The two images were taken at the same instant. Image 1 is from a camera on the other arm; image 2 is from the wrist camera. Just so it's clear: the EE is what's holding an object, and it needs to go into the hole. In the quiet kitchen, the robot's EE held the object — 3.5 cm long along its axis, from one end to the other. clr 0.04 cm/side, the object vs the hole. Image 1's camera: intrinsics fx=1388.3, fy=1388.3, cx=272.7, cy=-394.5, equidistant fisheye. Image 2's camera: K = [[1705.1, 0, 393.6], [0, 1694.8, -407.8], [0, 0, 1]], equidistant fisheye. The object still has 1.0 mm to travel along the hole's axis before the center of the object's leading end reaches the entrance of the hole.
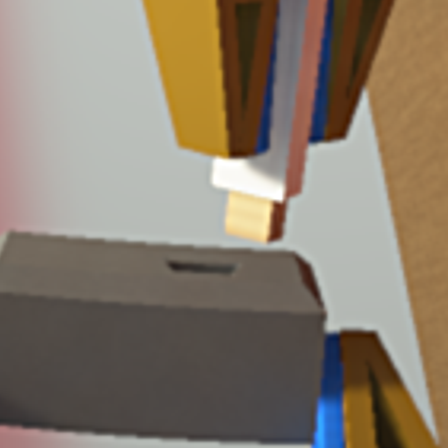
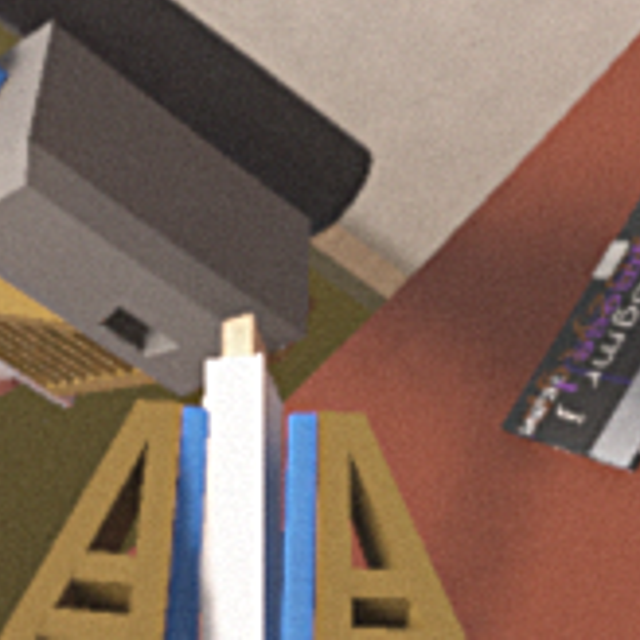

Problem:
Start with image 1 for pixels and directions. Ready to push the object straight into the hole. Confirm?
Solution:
Not yet. Swing the object's back end 3° left, pivoting on its tip. Roll it 30° counterclockwise, as seen from its back end. Move the object 4.5 mm left and 8.6 mm towards the camera. Then slide it straight in.
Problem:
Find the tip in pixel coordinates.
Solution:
(250, 235)
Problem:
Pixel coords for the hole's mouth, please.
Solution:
(202, 267)
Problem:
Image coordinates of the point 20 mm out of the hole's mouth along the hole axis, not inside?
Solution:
(216, 64)
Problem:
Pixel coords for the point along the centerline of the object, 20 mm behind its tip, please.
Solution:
(275, 45)
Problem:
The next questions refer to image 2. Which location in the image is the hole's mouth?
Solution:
(135, 333)
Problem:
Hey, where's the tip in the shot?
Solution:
(245, 334)
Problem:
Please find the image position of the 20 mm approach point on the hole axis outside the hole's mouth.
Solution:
(113, 529)
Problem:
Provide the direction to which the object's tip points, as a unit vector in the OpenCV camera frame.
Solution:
[-0.05, -0.50, 0.86]
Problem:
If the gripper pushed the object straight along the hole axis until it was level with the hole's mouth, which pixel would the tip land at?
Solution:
(246, 325)
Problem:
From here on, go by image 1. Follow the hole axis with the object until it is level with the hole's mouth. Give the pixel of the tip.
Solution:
(250, 245)
